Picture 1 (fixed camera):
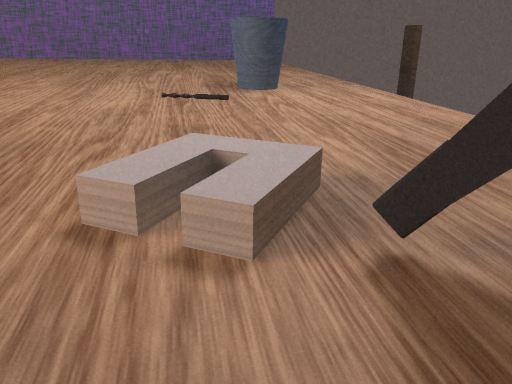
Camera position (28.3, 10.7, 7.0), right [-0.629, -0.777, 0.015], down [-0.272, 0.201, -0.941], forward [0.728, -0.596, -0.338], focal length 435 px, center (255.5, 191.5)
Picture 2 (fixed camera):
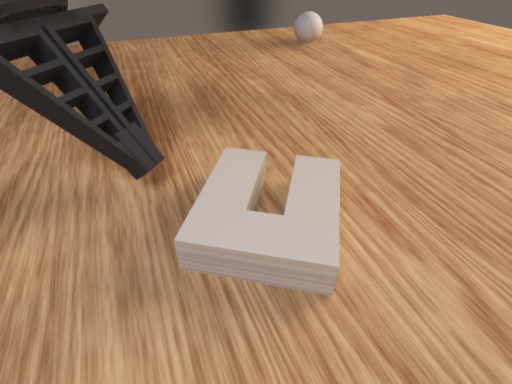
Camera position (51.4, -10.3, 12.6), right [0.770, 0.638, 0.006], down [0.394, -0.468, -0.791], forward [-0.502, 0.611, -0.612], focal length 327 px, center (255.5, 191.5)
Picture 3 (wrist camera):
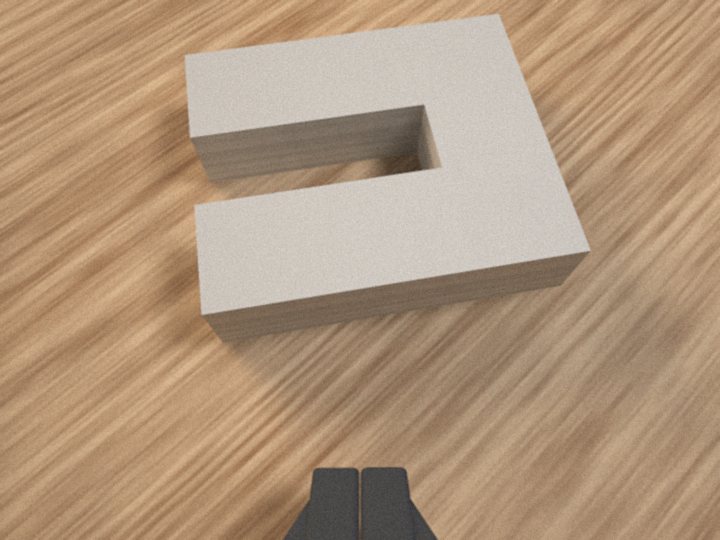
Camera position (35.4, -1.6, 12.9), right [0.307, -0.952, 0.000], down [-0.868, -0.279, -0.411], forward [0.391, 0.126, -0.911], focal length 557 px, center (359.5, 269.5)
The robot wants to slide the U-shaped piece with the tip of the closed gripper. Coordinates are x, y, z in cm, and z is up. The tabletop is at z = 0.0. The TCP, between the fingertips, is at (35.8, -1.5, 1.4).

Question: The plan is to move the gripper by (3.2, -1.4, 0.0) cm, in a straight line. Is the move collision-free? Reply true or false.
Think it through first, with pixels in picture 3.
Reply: Path of the gripper's tip: (360, 499) to (471, 365)
Height above the table: 1.4 cm to 1.4 cm
Nothing is in the way.
Answer: true

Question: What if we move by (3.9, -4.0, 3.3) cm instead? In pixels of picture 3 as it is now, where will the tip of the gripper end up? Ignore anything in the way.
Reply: (687, 316)

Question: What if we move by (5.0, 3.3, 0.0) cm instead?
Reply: (291, 230)
